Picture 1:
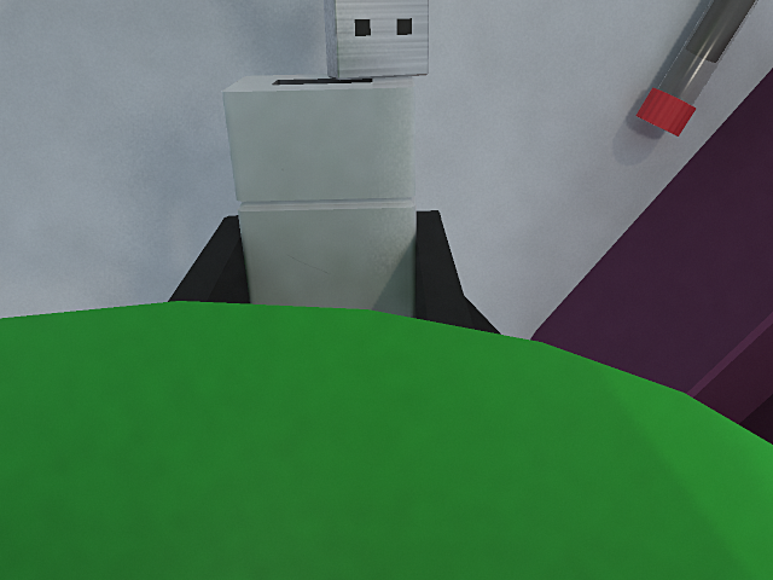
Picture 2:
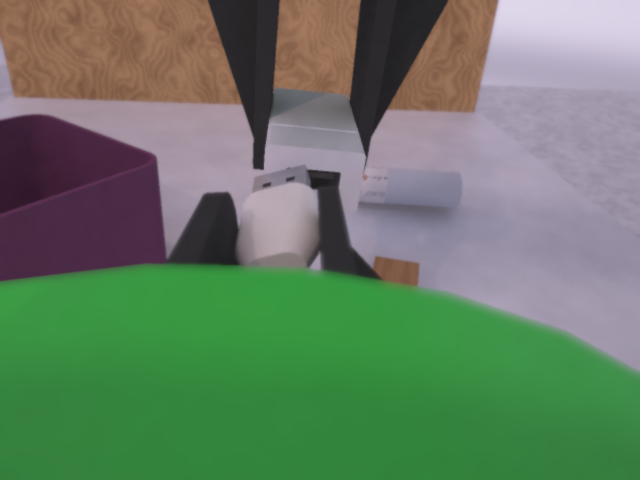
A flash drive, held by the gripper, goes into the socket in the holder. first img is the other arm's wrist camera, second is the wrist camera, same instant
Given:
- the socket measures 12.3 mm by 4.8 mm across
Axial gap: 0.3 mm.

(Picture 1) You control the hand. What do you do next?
Tilt the flash drive's back end 2 degrees toward the camera, pivoting on its leading end. Twist it 21 degrees clockwise, as seen from its back end. Shift the flash drive 6.9 mm left. Then push it straight in.
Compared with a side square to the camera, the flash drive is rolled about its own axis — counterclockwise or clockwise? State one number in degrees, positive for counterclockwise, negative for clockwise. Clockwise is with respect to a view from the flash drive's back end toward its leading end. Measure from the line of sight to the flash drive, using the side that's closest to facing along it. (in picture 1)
21
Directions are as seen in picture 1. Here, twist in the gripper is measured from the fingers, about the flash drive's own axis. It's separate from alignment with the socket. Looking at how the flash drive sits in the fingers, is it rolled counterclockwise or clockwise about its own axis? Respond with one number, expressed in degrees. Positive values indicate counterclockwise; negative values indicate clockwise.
12
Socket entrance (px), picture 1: [323, 81]
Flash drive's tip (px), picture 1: [378, 76]
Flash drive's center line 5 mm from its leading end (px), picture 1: [377, 33]
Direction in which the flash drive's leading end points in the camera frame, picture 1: [0.02, 0.92, 0.39]
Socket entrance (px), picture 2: [312, 179]
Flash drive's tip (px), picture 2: [282, 179]
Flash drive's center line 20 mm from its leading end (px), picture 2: [279, 225]
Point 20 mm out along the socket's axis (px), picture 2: [315, 222]
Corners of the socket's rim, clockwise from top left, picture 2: [286, 167], [341, 172], [338, 191], [284, 186]
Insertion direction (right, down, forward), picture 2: [-0.04, -0.52, 0.85]
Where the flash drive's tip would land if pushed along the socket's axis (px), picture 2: [282, 178]
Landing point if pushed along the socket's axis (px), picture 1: [378, 79]
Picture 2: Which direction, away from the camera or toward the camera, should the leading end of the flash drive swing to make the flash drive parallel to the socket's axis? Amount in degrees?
2 degrees away
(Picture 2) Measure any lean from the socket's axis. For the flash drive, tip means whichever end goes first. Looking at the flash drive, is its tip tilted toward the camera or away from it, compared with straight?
toward
